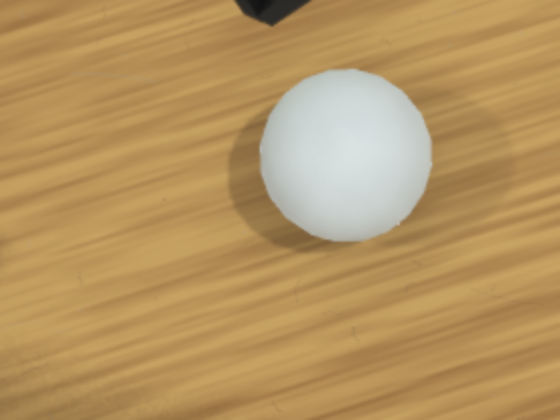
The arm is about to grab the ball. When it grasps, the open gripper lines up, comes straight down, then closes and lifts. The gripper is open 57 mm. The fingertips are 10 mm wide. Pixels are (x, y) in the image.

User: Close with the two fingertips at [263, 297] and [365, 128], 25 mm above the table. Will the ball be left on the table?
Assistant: Yes.
